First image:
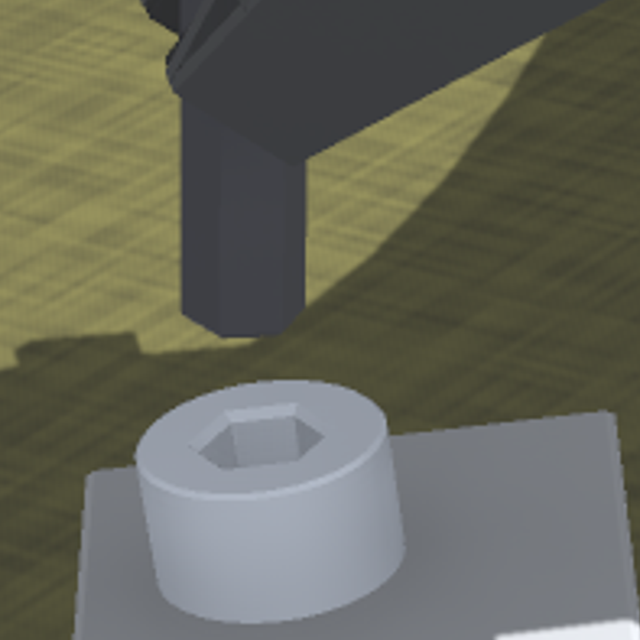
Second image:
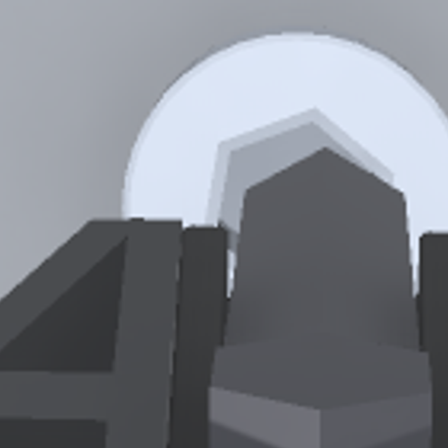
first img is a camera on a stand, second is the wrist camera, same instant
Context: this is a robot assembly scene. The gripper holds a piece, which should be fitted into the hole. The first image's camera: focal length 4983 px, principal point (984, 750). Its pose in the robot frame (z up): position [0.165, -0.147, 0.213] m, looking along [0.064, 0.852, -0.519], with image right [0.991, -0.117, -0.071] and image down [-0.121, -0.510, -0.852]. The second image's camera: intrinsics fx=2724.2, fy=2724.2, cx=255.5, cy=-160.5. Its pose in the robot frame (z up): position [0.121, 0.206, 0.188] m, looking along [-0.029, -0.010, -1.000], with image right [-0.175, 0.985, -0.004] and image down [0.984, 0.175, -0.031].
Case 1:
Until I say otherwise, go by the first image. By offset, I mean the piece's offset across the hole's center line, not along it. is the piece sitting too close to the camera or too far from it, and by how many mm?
too far from the camera, 1.3 mm

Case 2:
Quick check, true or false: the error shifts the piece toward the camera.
False

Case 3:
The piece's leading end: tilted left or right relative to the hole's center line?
Left

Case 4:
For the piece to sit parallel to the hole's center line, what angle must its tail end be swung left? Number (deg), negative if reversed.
9

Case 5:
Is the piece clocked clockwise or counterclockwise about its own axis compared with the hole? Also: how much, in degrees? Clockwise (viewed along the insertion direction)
Counterclockwise, 9°

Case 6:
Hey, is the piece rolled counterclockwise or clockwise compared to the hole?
Counterclockwise
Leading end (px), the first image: (243, 317)
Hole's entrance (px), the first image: (260, 435)
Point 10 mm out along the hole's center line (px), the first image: (242, 323)
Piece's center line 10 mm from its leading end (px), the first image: (243, 201)
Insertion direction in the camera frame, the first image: [0.07, 0.85, 0.52]
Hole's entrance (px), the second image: (297, 209)
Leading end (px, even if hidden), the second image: (324, 234)
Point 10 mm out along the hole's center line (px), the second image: (299, 229)
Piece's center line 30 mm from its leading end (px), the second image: (320, 418)
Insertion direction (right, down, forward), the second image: [0.00, 0.03, 1.00]
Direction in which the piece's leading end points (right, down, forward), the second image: [0.03, -0.12, 0.99]
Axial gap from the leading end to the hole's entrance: 9.9 mm
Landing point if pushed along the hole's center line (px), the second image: (320, 214)
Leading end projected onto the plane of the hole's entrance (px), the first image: (261, 428)

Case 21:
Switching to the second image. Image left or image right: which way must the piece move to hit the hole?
Image left

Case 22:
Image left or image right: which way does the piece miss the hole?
Image right
